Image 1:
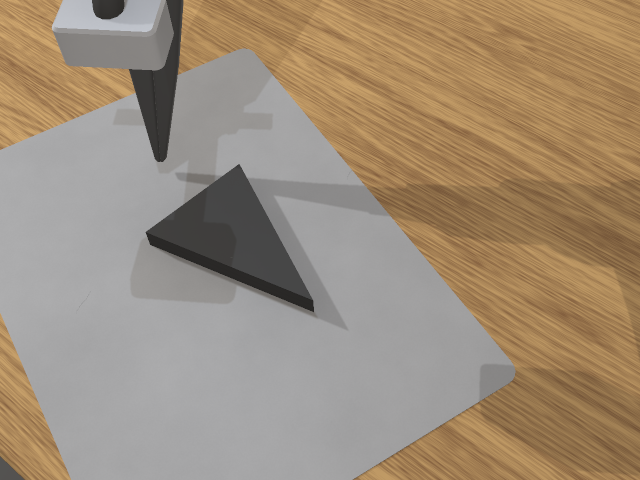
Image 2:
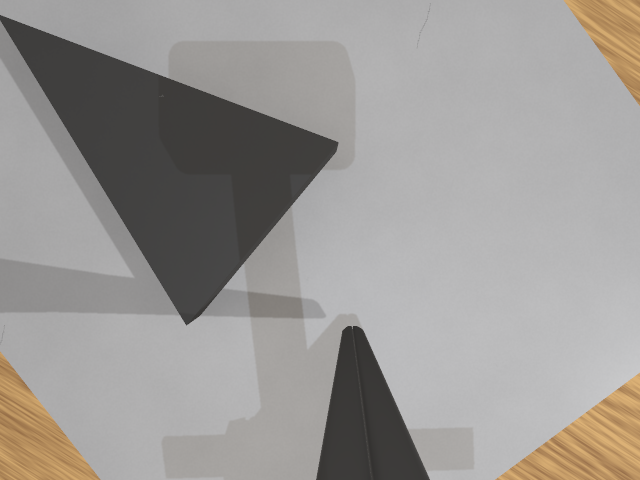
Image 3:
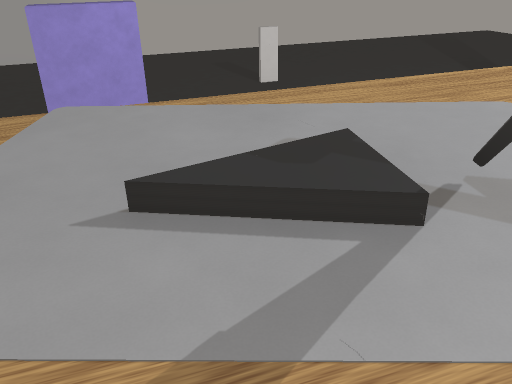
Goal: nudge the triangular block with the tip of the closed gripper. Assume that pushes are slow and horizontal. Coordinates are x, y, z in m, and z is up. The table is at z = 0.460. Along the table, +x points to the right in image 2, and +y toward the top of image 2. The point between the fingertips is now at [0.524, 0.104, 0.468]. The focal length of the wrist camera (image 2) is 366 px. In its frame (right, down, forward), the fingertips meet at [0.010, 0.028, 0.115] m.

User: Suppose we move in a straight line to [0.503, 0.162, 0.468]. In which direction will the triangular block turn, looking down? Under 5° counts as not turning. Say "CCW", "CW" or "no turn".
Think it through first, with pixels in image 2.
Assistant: The push goes from [352, 330] to [285, 144].
In image 2, it goes mostly up.
The center of mass is at [182, 165].
The push's line passes right of the center of mass.
Pushing up, right of the center of mass, turns it counterclockwise.
Answer: CCW

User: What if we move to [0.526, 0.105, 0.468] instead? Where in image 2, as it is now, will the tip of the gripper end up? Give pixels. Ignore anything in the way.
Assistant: [358, 329]
